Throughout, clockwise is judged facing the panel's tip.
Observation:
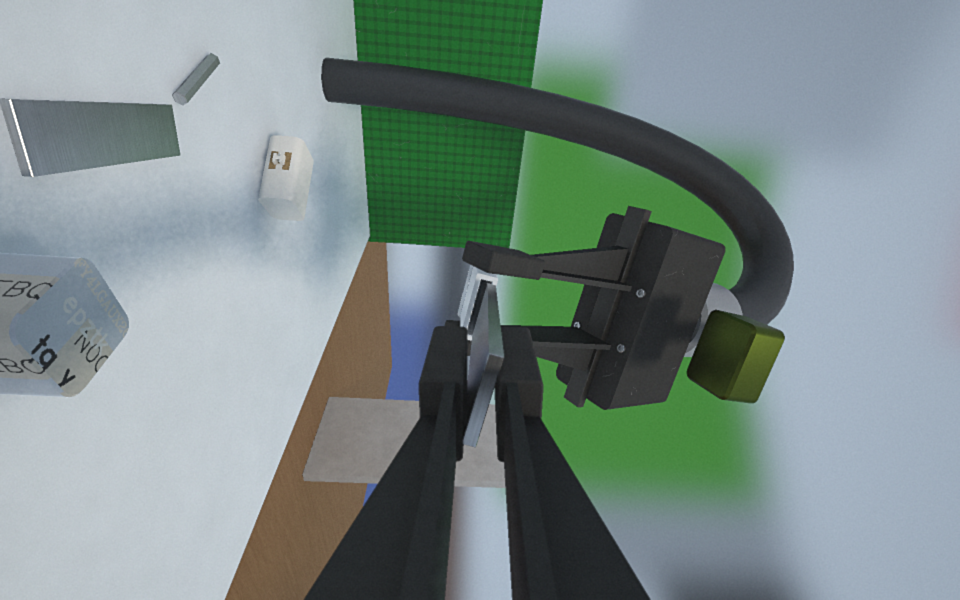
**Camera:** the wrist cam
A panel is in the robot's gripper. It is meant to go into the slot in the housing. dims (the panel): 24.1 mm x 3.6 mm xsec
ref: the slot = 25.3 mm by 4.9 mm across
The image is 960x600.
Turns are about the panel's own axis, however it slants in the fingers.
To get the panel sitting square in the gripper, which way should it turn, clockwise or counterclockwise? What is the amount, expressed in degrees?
Clockwise, 15°
